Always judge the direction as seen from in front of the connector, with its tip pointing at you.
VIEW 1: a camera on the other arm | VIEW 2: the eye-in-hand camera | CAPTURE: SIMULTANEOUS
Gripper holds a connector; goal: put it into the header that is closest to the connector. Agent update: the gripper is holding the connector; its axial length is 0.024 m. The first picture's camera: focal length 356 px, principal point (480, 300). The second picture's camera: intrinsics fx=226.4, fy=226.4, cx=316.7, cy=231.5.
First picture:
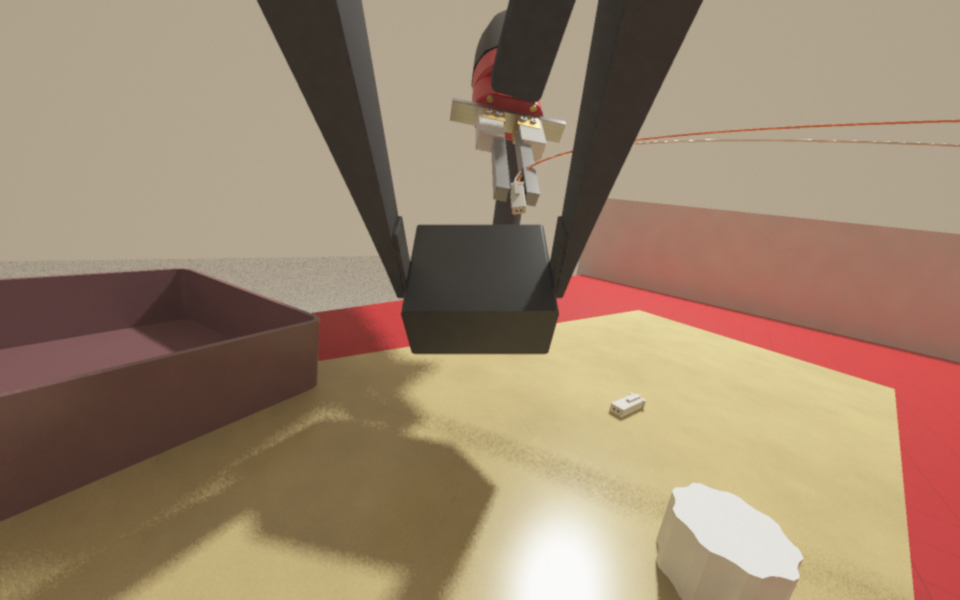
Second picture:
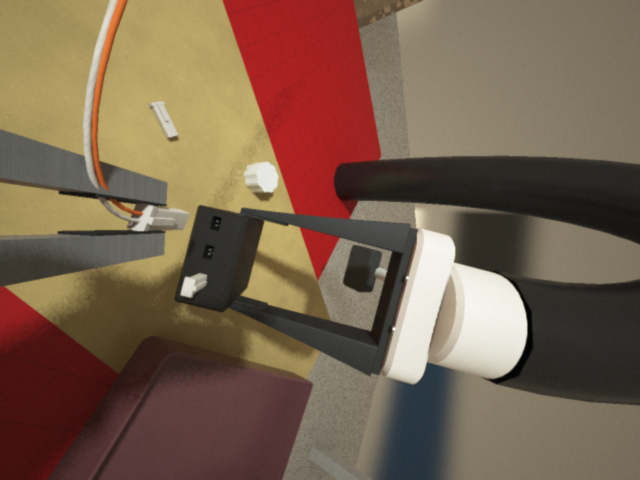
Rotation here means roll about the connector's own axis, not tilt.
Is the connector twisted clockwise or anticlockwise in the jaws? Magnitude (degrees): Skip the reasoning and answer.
19 degrees anticlockwise
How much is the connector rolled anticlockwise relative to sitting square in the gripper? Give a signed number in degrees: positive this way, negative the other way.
+19
